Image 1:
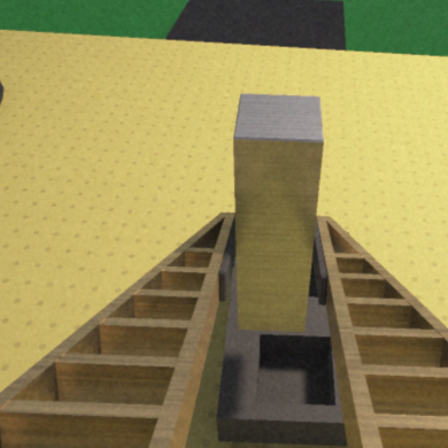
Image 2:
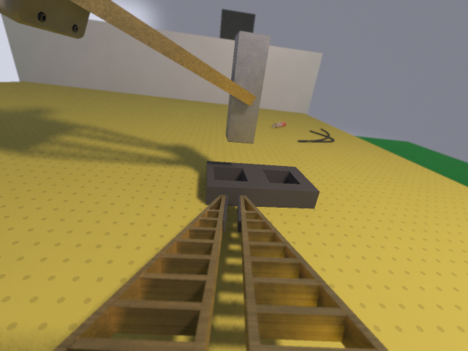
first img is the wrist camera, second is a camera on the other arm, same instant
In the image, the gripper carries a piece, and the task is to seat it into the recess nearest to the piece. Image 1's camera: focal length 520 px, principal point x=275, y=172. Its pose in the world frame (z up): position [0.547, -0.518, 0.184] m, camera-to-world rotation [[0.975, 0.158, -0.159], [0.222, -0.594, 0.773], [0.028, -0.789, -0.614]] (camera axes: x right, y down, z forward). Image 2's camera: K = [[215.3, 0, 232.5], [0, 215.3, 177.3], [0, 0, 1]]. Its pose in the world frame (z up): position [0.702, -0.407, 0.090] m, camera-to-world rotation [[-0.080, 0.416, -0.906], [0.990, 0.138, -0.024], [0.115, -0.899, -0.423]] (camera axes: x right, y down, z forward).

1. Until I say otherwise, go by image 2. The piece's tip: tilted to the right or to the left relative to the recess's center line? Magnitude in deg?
0°
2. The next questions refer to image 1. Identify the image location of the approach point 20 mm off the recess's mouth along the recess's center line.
x=298, y=334
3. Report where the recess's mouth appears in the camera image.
x=295, y=367
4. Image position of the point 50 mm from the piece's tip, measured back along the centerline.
x=276, y=188
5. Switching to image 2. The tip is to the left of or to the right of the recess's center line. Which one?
Right
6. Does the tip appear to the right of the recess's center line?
Yes
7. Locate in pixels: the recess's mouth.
x=229, y=173
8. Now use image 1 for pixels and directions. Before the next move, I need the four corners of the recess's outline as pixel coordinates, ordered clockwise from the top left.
x=260, y=334, x=331, y=336, x=335, y=405, x=256, y=402
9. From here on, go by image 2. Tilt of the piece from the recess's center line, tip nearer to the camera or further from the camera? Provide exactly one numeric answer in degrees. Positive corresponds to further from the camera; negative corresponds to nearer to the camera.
0
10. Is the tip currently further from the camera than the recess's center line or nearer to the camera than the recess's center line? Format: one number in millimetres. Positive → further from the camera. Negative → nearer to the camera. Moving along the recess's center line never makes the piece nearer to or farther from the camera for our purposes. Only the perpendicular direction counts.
+10
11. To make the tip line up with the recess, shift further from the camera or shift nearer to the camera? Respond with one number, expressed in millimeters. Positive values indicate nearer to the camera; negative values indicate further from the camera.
+10
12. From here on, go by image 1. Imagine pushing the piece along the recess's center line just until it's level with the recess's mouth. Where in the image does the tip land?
x=270, y=352
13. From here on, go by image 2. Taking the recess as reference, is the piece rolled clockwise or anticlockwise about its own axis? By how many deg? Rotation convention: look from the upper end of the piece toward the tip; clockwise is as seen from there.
0°
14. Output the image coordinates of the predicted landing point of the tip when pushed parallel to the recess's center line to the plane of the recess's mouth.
x=234, y=169
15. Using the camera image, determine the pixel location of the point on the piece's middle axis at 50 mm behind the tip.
x=247, y=72
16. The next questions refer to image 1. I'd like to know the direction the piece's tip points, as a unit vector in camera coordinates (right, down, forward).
[-0.03, 0.79, 0.61]
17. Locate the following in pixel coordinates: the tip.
x=272, y=304
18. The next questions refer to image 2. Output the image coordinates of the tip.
x=238, y=139
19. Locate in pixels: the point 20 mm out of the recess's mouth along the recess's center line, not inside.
x=232, y=151
